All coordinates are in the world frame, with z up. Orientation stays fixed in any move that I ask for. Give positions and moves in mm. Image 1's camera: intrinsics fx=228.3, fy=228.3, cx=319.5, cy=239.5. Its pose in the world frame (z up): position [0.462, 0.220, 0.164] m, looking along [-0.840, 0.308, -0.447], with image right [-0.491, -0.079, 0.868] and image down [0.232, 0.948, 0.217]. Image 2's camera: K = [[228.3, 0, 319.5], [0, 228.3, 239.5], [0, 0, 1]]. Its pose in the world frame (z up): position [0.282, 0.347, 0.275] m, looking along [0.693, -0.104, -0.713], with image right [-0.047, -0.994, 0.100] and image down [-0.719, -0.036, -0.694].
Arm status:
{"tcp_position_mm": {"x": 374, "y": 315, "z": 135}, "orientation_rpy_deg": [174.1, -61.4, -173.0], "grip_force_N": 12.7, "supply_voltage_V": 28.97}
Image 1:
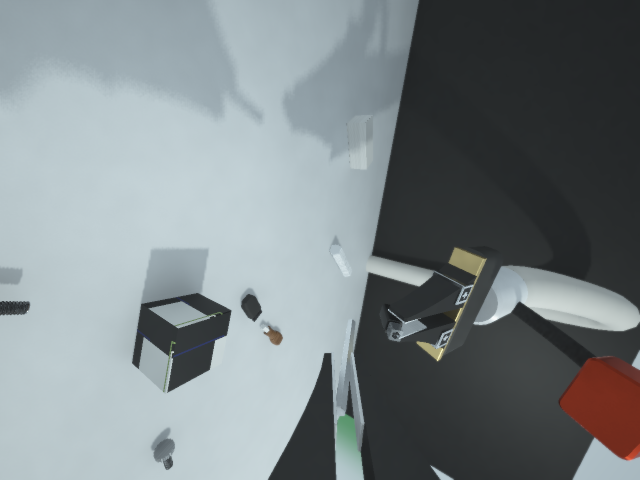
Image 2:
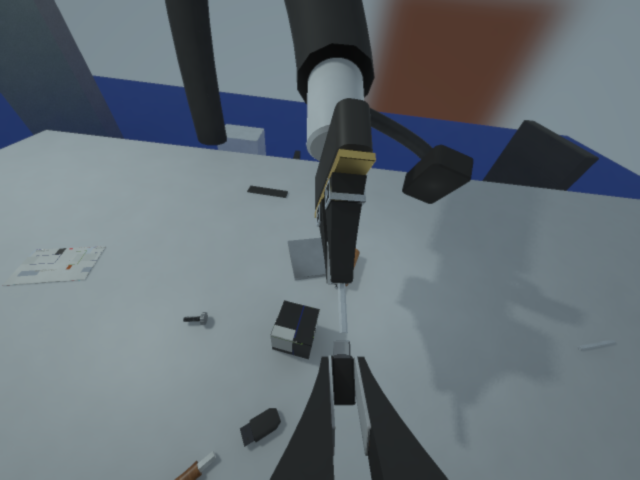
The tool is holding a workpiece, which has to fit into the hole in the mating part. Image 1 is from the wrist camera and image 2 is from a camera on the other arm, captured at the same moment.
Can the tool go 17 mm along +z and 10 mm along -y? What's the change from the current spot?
{"x": 0, "y": -10, "z": 17}
